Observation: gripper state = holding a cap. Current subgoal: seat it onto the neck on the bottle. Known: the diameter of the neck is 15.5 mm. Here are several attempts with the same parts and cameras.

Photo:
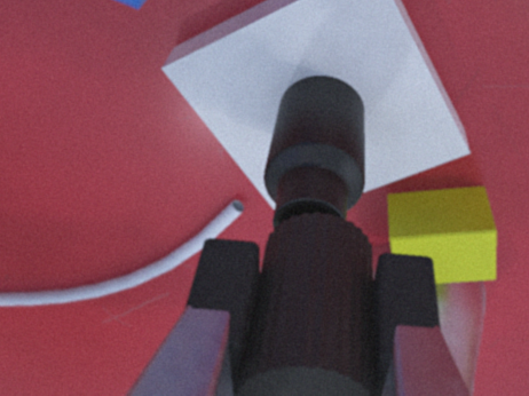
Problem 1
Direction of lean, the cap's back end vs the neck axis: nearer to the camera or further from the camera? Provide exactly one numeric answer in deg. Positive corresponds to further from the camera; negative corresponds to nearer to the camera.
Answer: 0
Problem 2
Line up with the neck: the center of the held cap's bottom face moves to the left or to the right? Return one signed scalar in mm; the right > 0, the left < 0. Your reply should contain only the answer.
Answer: -2
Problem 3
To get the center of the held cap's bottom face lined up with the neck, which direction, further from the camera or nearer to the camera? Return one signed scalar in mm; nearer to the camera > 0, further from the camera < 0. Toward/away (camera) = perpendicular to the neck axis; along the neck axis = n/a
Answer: 0
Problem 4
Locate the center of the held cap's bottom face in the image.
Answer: (319, 251)
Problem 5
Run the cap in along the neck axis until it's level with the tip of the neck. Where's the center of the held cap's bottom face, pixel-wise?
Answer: (321, 226)

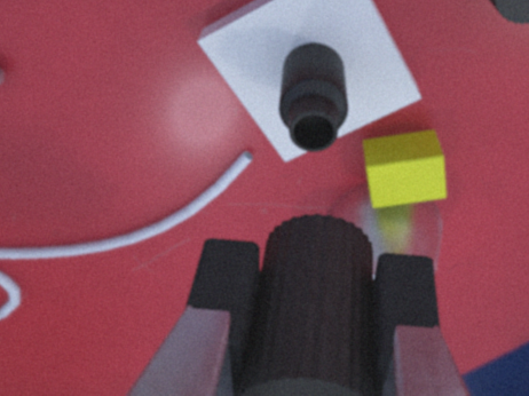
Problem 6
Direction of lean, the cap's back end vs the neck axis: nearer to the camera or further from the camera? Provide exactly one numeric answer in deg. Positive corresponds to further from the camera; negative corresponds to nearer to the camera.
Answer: 7
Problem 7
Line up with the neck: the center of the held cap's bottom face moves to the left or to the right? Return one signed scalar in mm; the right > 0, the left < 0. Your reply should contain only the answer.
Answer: -1
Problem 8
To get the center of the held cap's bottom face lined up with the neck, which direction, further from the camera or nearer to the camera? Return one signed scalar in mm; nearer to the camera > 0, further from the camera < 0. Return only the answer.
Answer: -15
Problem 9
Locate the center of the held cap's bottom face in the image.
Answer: (319, 249)
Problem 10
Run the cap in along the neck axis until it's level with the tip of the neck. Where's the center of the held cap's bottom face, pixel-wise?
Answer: (317, 91)

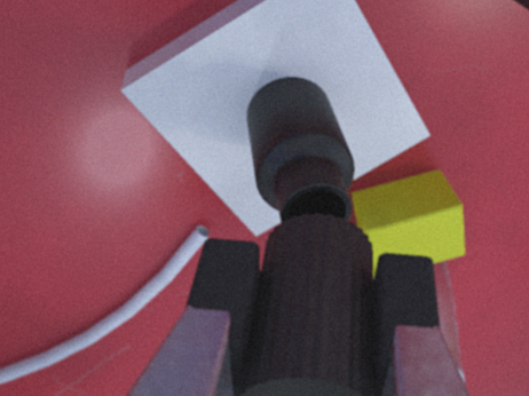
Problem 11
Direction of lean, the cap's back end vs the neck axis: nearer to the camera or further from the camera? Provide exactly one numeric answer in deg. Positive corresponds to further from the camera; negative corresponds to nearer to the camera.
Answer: 6
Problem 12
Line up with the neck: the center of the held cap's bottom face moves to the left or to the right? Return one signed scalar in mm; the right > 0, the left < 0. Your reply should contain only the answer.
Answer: 1
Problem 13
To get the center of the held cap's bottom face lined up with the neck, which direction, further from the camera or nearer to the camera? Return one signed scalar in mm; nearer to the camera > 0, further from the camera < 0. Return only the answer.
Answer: 1
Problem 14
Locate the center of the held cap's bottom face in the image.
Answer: (319, 249)
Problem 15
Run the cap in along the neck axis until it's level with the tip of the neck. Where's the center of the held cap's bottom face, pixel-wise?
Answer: (311, 219)

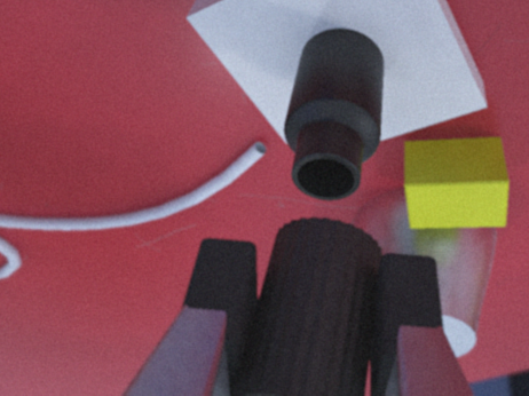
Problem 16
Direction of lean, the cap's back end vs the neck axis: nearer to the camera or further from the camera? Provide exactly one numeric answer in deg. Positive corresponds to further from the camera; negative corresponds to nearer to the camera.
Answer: 6
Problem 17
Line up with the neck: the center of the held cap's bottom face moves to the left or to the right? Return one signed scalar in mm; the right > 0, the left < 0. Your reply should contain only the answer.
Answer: -3
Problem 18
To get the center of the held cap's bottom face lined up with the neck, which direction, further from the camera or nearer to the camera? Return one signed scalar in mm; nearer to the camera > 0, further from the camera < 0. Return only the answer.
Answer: 0
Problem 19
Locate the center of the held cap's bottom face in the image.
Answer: (328, 247)
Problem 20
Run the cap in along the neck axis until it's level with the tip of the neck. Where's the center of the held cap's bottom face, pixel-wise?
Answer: (337, 179)

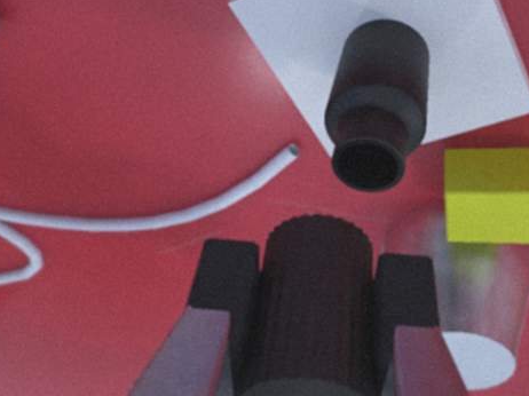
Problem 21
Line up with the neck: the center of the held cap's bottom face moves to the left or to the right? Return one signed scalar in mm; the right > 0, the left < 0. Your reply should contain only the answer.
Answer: 6
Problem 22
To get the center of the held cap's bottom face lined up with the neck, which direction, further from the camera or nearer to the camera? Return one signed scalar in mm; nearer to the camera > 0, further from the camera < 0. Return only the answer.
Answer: 10
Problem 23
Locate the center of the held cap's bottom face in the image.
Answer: (319, 249)
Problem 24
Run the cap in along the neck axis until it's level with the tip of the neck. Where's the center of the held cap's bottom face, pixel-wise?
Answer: (331, 194)

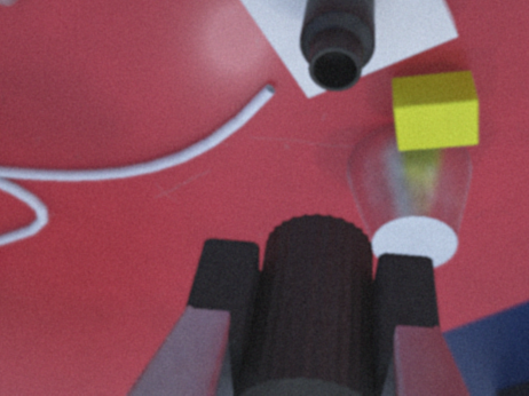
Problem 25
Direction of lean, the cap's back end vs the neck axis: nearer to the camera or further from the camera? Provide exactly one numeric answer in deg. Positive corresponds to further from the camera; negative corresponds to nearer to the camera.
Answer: 0
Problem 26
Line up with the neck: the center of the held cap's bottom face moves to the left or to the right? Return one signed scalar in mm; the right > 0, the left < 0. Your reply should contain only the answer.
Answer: 0
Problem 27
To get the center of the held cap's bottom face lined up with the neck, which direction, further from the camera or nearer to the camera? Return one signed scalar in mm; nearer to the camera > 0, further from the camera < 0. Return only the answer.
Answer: 0
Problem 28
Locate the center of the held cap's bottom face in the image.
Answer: (319, 249)
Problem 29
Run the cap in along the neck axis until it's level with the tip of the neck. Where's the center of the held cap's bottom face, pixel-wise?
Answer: (334, 71)

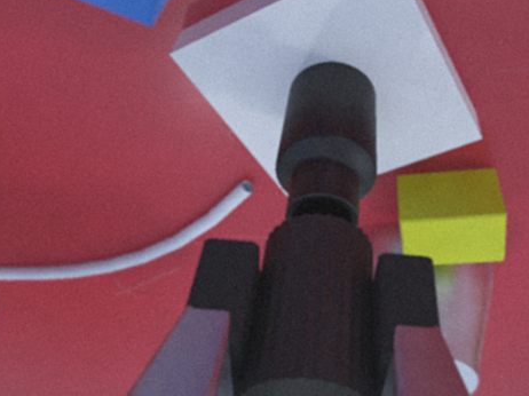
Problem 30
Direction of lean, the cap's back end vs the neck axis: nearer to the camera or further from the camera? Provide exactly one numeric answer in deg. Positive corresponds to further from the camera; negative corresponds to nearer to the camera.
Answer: 0
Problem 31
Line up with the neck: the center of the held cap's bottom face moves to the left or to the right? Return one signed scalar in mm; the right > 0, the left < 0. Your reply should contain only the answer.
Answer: 0
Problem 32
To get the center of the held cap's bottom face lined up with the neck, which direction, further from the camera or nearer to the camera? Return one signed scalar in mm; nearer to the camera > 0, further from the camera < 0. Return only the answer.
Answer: 0
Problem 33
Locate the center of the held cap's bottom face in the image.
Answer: (319, 249)
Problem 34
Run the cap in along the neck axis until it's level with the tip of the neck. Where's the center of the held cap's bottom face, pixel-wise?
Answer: (321, 220)
